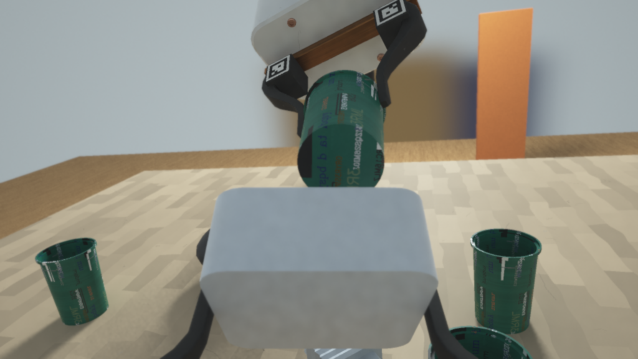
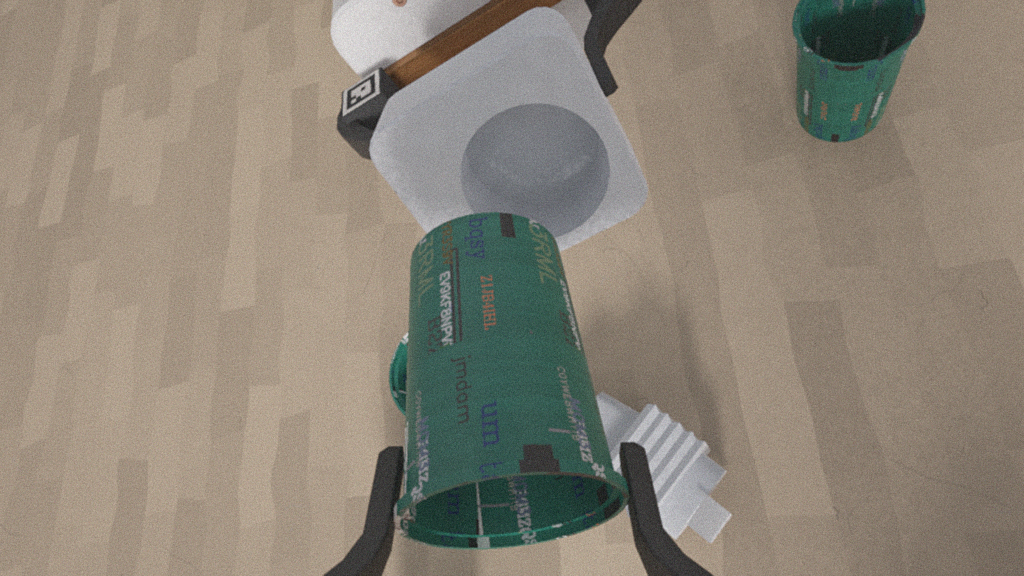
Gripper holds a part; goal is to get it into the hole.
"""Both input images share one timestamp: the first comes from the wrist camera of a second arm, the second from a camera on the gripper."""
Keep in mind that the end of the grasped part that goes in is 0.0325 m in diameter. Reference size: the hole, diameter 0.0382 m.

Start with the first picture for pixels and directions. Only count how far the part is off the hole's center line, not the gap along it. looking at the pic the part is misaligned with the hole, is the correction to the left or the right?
to the left
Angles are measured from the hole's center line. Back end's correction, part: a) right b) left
b
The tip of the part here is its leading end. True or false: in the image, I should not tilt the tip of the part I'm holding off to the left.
True
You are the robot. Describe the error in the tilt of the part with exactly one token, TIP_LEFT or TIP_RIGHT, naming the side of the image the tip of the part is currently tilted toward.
TIP_LEFT
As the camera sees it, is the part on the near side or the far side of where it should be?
the near side
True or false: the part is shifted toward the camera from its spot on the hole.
True
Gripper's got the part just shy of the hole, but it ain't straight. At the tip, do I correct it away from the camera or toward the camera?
Away
